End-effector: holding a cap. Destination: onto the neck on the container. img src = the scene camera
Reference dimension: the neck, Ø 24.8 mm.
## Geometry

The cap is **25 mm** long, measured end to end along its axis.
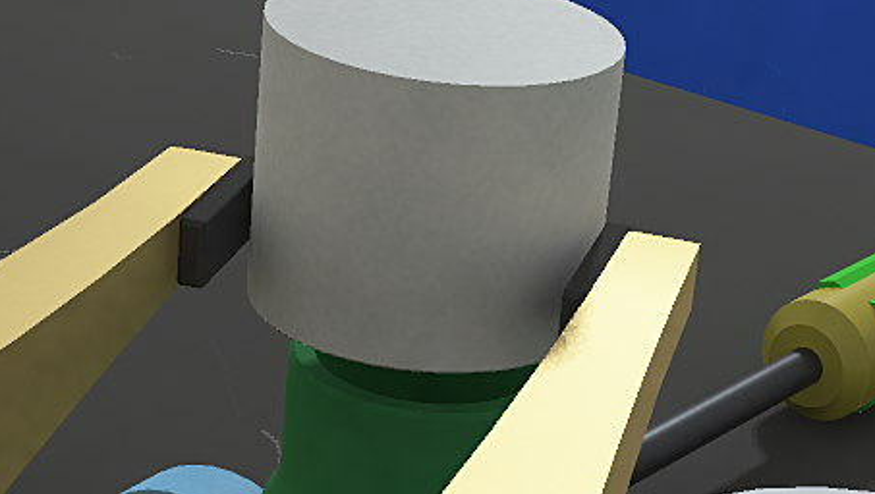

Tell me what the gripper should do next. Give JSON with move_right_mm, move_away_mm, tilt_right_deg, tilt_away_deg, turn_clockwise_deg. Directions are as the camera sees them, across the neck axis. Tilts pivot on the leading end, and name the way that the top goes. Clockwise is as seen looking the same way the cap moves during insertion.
{"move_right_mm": 1.0, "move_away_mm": 4.5, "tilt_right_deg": 0, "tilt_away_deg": -1, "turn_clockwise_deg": 0}
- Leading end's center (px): (421, 302)
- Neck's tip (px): (428, 354)
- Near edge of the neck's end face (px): (422, 411)
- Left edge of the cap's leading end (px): (247, 285)
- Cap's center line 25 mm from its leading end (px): (446, 28)
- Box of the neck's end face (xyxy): [295, 300, 559, 413]
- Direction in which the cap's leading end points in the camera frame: [-0.14, 0.90, 0.42]
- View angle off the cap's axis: 67.0 deg
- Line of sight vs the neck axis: 65.4 deg
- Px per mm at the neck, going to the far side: 4.6
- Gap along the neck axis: 0.70 cm
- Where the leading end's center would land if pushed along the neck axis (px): (414, 374)
